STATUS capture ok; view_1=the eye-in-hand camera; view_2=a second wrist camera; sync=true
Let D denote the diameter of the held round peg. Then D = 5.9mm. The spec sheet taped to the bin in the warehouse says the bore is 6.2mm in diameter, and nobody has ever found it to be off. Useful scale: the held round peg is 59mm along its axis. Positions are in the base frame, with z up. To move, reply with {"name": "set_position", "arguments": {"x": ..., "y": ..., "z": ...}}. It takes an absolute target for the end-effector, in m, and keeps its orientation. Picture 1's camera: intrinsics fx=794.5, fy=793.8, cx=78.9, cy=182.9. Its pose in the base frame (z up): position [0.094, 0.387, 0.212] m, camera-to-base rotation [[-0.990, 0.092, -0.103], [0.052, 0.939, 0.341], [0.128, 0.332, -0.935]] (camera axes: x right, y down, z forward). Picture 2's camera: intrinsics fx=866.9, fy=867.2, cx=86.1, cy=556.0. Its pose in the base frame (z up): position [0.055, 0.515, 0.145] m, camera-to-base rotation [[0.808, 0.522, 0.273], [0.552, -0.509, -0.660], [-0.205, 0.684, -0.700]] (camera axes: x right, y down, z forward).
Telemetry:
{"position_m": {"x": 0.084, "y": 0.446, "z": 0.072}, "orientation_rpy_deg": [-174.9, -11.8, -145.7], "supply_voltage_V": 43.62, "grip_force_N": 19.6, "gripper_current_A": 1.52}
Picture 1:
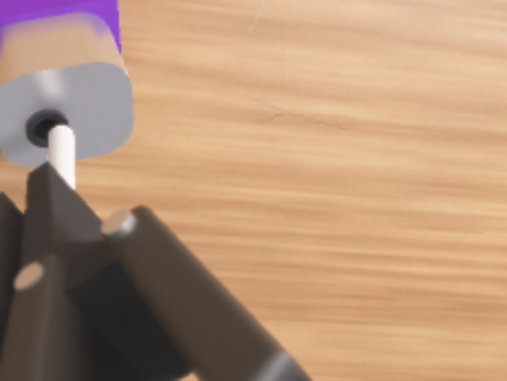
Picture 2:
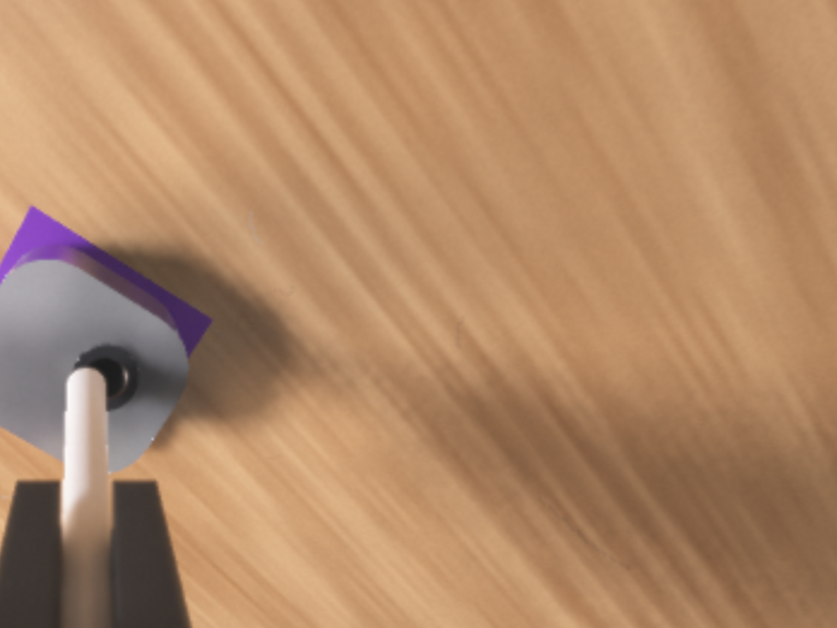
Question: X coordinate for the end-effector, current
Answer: 0.084
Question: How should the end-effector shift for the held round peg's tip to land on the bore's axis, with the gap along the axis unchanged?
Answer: {"name": "set_position", "arguments": {"x": 0.086, "y": 0.448, "z": 0.071}}
